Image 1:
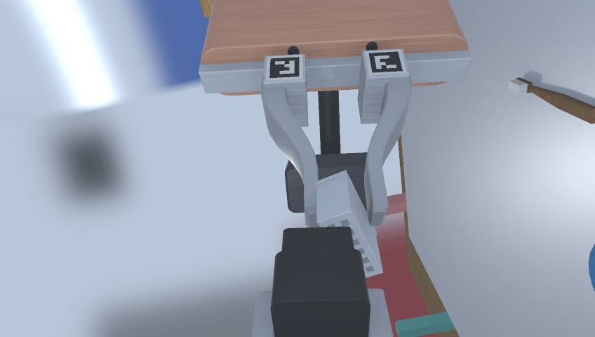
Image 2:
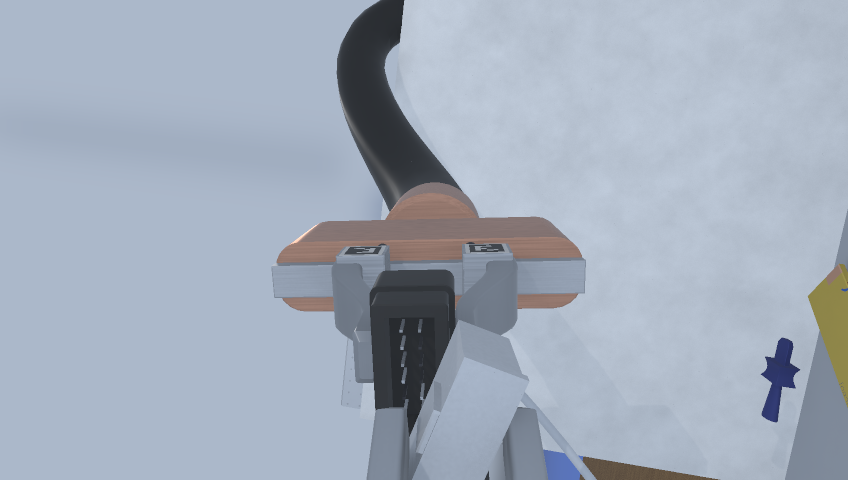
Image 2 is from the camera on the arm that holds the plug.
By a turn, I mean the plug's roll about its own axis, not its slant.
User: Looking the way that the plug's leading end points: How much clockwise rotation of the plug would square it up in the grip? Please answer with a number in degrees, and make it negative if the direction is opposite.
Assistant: -23

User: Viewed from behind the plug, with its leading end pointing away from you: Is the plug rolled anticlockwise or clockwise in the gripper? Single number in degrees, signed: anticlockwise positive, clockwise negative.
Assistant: -23

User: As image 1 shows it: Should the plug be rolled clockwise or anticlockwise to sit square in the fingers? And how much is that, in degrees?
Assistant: Clockwise, 23°
